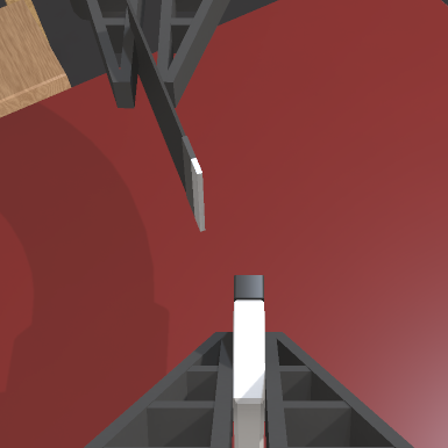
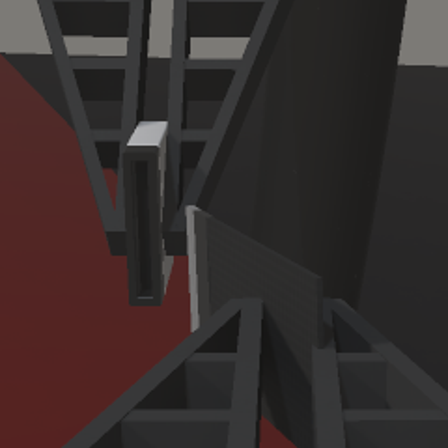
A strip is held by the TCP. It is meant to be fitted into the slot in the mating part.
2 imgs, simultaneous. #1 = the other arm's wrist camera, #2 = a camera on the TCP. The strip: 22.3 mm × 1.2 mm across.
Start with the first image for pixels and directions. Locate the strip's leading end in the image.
(201, 203)

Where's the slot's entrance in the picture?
(249, 311)

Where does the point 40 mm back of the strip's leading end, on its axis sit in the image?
(146, 69)

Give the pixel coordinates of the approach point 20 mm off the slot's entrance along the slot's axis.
(249, 231)

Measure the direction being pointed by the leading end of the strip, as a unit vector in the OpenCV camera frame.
[0.35, 0.86, -0.37]

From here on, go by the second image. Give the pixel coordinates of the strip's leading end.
(193, 280)

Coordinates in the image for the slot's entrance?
(142, 230)

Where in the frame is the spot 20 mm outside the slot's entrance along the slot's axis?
(128, 267)

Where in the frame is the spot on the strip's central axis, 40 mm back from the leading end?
(287, 350)

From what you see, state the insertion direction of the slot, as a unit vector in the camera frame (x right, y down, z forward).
[-0.02, -0.35, 0.94]

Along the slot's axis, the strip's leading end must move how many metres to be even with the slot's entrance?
0.027 m

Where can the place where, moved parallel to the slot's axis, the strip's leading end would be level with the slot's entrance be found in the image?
(204, 228)

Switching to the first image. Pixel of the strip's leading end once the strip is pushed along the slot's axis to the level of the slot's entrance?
(197, 310)

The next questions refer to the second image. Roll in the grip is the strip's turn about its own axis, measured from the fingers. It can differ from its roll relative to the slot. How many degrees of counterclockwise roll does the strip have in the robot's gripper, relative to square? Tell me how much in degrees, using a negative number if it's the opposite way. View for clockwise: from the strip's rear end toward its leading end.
2

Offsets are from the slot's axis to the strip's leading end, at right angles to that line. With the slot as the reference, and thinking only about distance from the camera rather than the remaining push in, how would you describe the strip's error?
Closer to the camera than the target

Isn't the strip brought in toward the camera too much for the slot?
Yes

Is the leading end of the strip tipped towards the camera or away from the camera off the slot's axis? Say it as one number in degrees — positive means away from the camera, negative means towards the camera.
12

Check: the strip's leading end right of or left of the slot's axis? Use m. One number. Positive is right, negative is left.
0.010
